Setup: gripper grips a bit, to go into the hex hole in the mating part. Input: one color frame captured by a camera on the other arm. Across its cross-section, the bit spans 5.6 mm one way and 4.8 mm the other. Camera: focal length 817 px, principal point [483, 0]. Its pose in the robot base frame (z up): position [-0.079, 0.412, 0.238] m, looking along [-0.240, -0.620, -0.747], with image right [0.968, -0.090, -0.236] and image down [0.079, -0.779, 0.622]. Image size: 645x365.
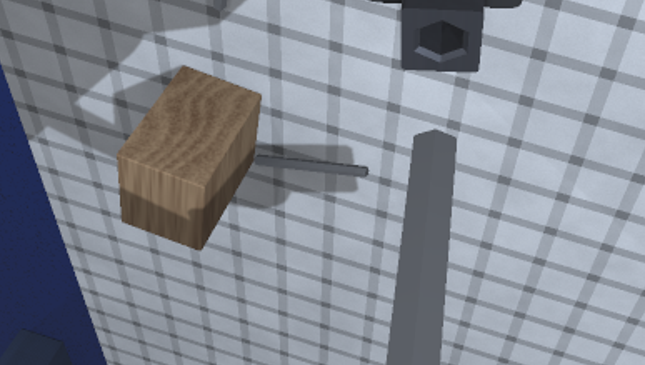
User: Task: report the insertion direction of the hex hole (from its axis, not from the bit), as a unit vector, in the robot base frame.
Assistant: [-0.23, 0.08, -0.97]

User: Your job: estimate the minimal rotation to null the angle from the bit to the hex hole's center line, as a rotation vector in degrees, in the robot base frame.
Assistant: [-1, 3, 0]

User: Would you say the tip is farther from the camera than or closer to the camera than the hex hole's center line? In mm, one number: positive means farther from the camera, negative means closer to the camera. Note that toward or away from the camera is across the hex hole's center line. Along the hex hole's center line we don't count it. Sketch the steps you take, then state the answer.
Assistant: Tip at [435, 141], hex hole at [441, 41]
Gap along the axis ≈ 8.5 mm
Pushed straight in, it lands at [438, 84]
Its miss has a component of 42.4 px farther from the camera
Scale that way ≈ 5.72 px/mm
Offset = 42.4 / 5.72 = 7.4 mm
So: 7.4

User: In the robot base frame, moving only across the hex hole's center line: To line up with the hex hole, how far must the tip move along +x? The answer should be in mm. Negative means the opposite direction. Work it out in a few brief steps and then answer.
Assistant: Move right ≈ 0.1 mm, along [0.96, -0.16, -0.24]
Move farther from the camera ≈ -7.4 mm, along [-0.17, -0.98, -0.04]
x: 0.1 × 0.96 + -7.4 × -0.17 = 1.4 mm
So: 1.4

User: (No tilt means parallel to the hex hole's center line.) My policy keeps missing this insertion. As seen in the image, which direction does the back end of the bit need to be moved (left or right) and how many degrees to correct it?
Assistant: Right, 2 degrees

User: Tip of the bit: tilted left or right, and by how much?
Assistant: Right by 2°

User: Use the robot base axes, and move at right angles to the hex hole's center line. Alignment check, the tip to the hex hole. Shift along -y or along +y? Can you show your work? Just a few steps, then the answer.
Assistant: Move right ≈ 0.1 mm, along [0.96, -0.16, -0.24]
Move farther from the camera ≈ -7.4 mm, along [-0.17, -0.98, -0.04]
y: 0.1 × -0.16 + -7.4 × -0.98 = 7.2 mm
So: +y

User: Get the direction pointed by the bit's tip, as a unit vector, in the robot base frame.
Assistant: [-0.19, 0.10, -0.98]
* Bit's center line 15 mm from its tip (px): [423, 265]
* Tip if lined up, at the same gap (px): [438, 99]
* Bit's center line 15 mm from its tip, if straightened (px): [429, 263]
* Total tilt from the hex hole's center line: 3 degrees
